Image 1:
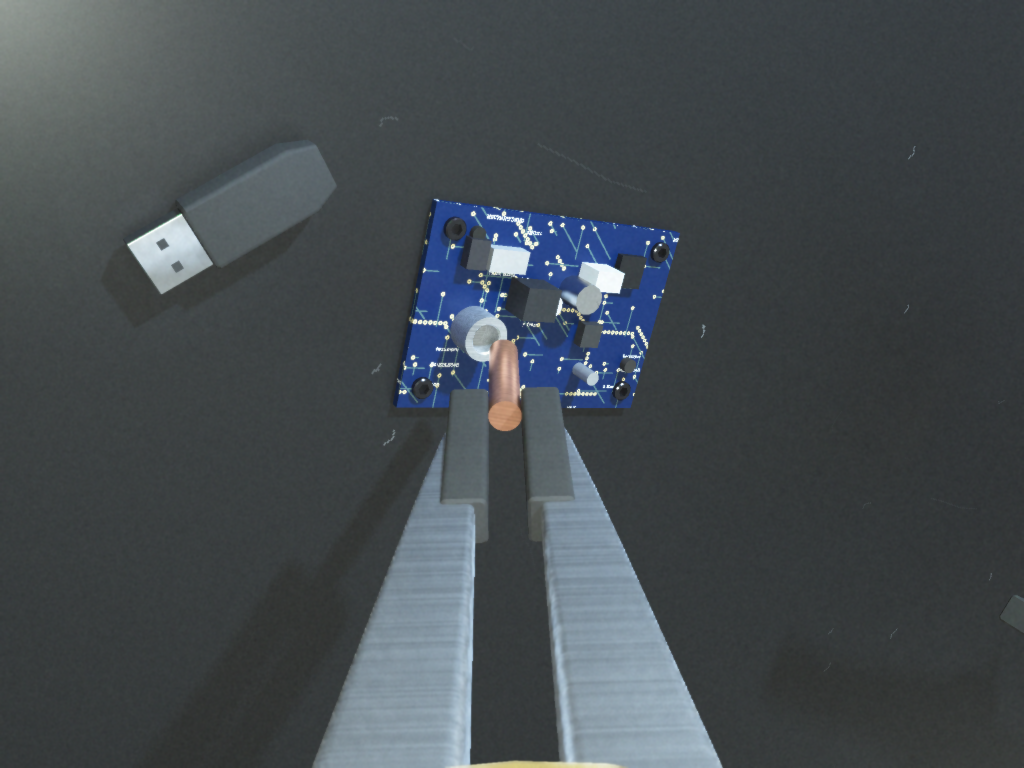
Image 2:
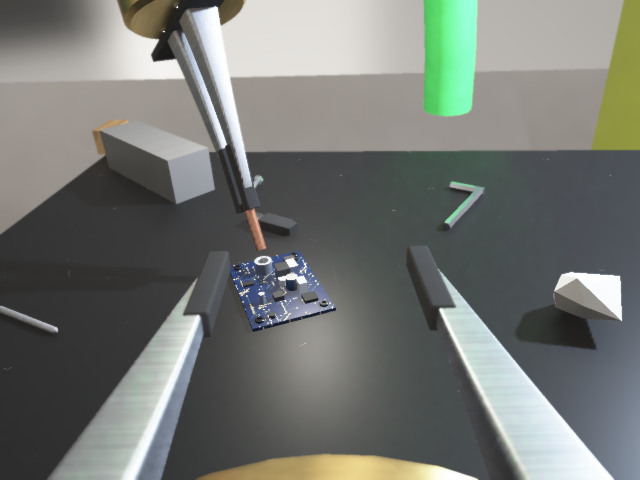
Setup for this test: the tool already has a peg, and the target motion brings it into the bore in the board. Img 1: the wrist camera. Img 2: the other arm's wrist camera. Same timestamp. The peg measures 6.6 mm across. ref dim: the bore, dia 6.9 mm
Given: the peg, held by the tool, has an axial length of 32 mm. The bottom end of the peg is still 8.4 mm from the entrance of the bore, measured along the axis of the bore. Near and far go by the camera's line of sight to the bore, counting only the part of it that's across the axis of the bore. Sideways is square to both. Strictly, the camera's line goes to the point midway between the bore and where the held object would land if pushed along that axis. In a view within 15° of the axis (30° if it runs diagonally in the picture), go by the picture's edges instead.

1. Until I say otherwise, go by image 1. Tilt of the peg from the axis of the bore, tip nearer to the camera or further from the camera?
Further
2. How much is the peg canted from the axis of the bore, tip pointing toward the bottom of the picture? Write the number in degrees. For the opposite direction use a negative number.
-18
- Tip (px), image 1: (503, 352)
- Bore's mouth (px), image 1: (486, 339)
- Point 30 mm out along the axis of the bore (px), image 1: (552, 389)
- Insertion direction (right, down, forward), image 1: [-0.49, -0.39, 0.78]
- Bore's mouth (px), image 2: (262, 260)
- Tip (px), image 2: (261, 249)
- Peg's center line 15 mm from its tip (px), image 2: (254, 227)
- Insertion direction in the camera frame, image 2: [0.05, 0.86, 0.50]
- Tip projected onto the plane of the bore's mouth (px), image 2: (262, 260)
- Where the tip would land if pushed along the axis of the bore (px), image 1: (486, 339)
